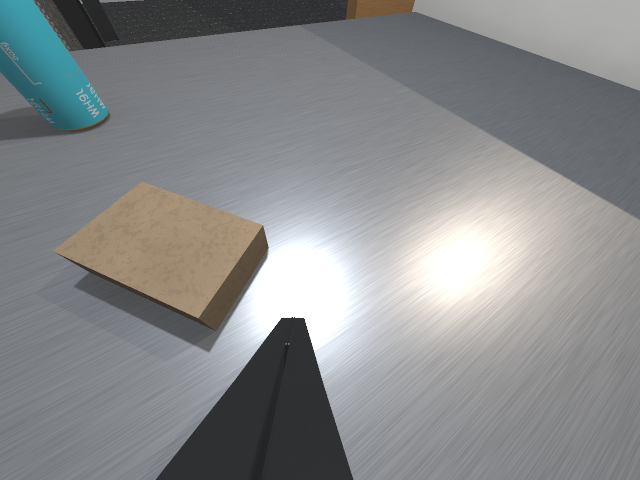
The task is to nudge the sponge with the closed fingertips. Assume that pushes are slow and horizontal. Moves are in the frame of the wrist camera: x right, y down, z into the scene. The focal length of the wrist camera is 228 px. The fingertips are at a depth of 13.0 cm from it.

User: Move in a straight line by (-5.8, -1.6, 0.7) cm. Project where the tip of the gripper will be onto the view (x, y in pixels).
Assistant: (198, 300)

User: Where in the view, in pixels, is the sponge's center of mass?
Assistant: (175, 249)

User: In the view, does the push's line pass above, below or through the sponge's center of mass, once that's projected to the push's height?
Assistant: Below it

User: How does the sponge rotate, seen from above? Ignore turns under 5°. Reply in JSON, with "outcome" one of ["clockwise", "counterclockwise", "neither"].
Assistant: {"outcome": "clockwise"}
